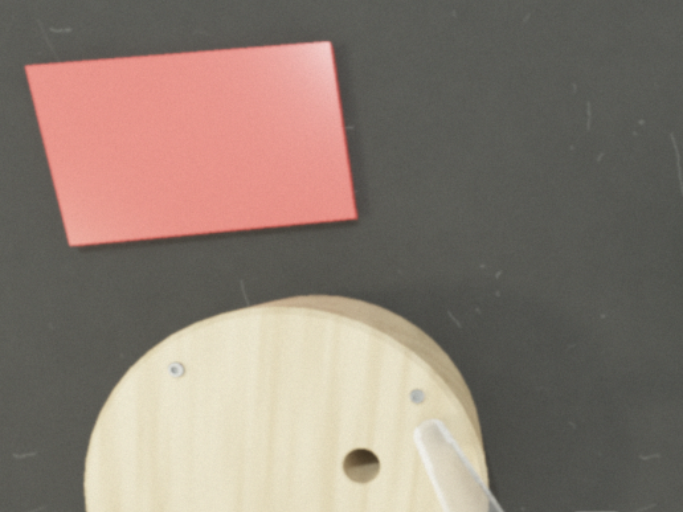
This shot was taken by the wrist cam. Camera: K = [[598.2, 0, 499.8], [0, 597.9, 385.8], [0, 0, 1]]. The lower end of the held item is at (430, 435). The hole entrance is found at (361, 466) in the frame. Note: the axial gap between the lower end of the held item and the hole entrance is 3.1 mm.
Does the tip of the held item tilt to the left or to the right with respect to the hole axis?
Left

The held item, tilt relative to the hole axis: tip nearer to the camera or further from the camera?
Further

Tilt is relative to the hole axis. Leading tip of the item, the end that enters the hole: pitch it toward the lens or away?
Toward the lens

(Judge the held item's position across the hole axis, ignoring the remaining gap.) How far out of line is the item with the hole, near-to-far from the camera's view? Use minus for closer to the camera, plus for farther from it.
-14.7 mm

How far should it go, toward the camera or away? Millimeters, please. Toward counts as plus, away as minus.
-14.7 mm

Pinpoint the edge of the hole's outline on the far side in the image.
(356, 483)

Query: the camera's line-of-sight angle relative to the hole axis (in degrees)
21

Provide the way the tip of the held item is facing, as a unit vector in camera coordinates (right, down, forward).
[-0.26, -0.20, 0.95]

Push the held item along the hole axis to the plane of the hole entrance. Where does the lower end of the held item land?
(431, 431)

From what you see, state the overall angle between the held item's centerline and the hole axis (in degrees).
11
